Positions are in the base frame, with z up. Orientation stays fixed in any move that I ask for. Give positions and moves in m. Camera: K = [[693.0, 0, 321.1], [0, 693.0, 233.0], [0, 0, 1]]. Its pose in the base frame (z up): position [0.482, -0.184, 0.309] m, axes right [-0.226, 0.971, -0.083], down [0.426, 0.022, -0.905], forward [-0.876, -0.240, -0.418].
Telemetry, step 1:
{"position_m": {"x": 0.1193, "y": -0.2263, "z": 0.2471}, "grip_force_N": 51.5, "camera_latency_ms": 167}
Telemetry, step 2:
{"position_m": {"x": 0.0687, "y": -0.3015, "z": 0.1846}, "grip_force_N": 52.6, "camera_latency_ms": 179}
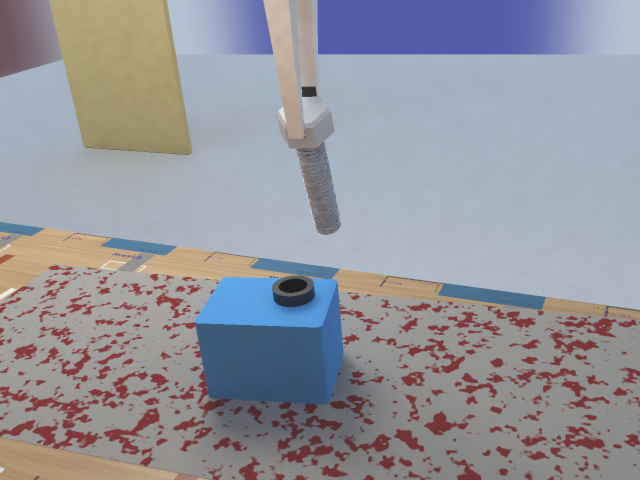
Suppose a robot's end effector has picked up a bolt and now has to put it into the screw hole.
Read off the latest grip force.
52.6 N

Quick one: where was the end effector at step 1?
{"x": 0.1193, "y": -0.2263, "z": 0.2471}
